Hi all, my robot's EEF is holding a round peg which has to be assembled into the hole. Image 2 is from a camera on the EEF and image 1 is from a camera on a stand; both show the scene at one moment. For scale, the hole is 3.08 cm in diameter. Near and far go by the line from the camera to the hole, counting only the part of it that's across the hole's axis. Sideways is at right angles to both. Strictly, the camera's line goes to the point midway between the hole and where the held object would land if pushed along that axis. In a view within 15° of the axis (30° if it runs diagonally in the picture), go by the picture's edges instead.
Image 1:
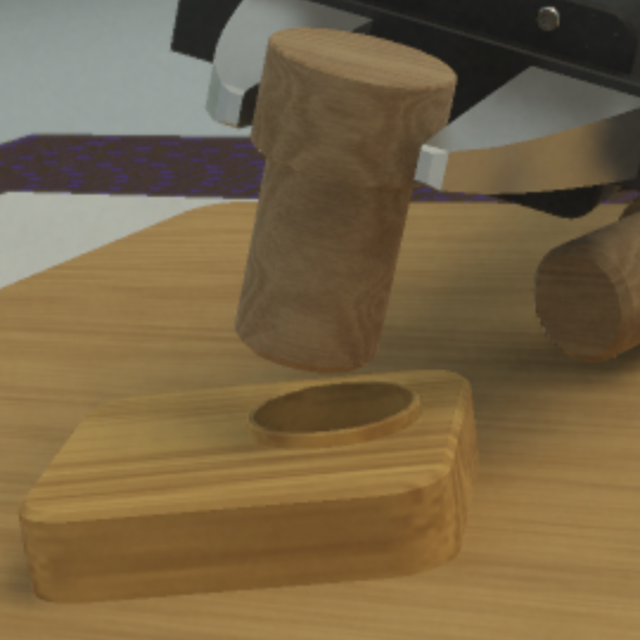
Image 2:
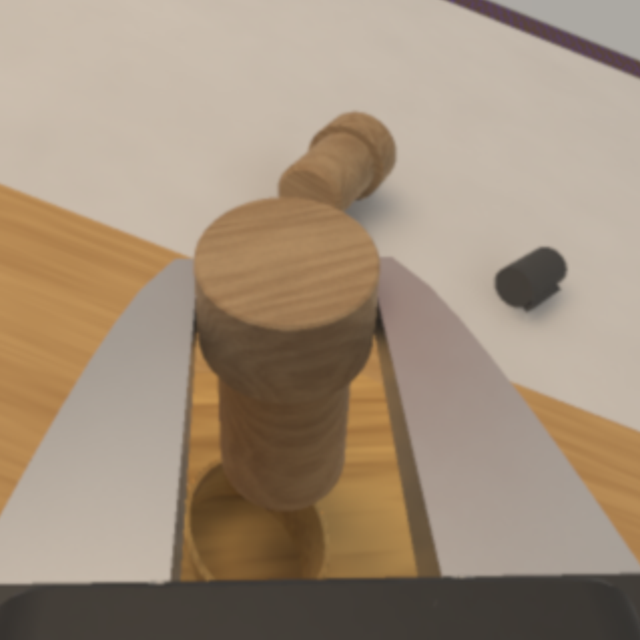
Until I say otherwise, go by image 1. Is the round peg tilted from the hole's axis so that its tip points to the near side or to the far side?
Far side

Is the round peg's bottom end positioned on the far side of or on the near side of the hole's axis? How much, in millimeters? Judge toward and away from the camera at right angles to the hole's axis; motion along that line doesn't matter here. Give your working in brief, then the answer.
Image 1: tip at [304, 348], hole at [333, 406]
Image 2: tip at [282, 454], hole at [257, 525]
Let g be the gap along the axis, d the offset away from image 1's camera, and s the offset to the right in image 1
s ≈ -4.0 mm
In image 1 it looks 11.4 mm out along the axis: 0.96 g + 0.28 d = 11.4
In image 2 it looks -2.4 mm across the axis (right is positive): 0.79 d - 0.62 s = -2.4
Solving: g = 13.7 mm, d = -6.2 mm
Answer: Near side, 6.2 mm

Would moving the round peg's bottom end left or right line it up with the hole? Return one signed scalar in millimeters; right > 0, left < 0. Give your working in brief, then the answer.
Tip at [304, 348], hole at [333, 406]
Gap along the axis ≈ 13.8 mm
Pushed straight in, it lands at [313, 418]
Its miss has a component of 21.2 px left
Scale that way ≈ 5.3 px/mm
Offset = 21.2 / 5.3 = 4.0 mm
Answer: 4.0
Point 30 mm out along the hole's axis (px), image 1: [312, 254]
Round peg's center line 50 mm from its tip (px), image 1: [356, 91]
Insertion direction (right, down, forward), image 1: [0.11, 0.95, 0.29]
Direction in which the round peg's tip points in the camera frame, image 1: [-0.22, 0.91, 0.35]
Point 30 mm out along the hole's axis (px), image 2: [306, 434]
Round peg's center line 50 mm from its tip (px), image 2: [286, 281]
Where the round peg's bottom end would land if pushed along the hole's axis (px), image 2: [261, 493]

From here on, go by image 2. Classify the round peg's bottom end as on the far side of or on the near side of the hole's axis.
Far side

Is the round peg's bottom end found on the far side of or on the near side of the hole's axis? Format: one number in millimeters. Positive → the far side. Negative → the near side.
7.0
